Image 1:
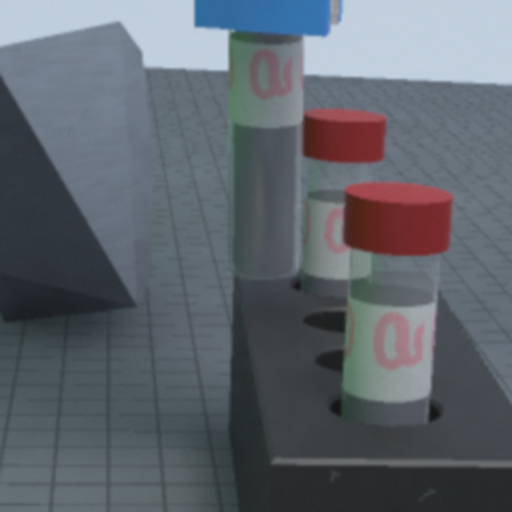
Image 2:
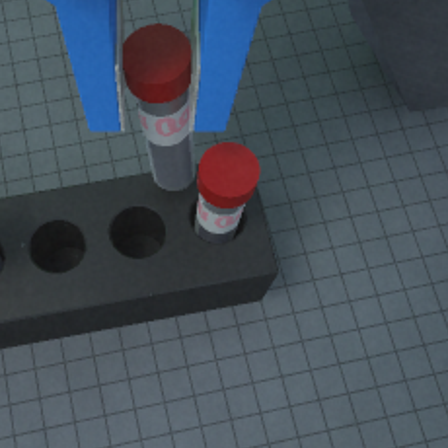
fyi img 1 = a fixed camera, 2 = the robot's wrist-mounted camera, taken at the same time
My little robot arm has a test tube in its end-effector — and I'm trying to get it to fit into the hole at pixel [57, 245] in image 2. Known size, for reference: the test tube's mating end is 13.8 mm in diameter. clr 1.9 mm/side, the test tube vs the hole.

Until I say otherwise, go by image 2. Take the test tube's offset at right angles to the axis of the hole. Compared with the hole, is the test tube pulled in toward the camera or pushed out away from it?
Pushed out
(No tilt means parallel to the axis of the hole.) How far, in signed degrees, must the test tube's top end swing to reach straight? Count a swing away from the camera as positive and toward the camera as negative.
-2°
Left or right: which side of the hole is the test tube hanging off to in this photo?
right
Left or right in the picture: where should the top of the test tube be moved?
Right
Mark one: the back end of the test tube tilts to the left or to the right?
left
